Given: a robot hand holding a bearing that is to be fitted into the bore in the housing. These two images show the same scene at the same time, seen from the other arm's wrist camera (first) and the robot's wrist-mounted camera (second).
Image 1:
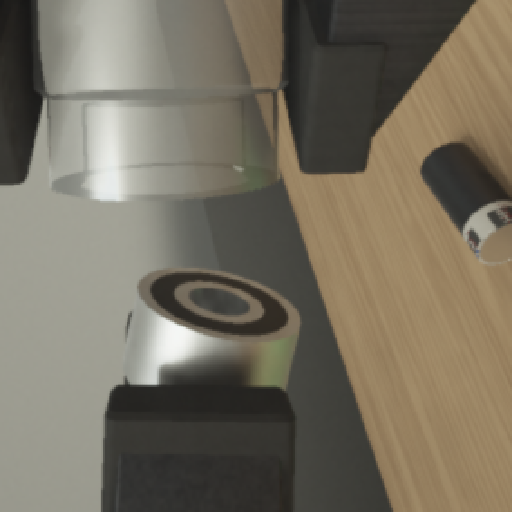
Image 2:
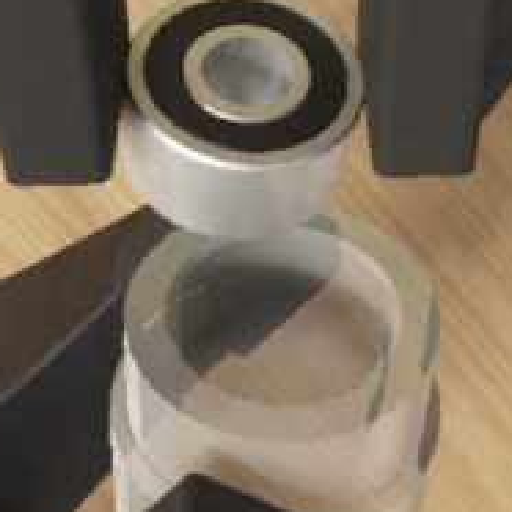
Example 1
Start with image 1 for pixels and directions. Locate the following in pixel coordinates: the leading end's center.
[219, 301]

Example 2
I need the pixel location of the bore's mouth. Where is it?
[165, 178]

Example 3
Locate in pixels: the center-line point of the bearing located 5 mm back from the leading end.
[210, 342]

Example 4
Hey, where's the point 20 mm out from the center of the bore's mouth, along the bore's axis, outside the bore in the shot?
[170, 343]

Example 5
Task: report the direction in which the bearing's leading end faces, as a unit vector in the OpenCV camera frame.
[0.20, -0.98, -0.09]

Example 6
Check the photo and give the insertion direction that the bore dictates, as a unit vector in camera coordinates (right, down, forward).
[-0.03, -1.00, -0.02]

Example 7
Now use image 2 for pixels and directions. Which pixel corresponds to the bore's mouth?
[283, 307]

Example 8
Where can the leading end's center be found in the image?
[235, 143]

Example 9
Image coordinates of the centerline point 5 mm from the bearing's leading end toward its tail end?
[241, 105]

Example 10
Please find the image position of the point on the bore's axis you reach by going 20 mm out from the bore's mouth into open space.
[296, 126]

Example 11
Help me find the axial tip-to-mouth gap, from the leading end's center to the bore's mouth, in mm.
14 mm

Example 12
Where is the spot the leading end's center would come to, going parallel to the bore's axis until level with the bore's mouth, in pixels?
[231, 259]

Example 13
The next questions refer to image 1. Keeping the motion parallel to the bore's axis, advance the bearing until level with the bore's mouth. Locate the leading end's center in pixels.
[216, 183]

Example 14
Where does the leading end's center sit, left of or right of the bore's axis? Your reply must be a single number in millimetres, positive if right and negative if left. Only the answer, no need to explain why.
6

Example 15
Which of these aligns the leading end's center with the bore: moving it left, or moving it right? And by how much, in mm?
Left, 6 mm

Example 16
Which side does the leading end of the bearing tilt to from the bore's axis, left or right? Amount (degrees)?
Right, 13 degrees

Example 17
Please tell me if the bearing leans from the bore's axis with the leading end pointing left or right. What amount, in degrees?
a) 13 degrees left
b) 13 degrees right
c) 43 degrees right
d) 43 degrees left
b

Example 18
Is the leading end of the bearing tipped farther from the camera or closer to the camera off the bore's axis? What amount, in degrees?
Closer, 5 degrees

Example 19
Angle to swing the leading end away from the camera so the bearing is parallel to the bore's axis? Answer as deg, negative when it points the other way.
5

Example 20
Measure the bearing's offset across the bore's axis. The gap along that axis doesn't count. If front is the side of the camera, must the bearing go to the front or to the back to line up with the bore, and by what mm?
To the back, 5 mm.
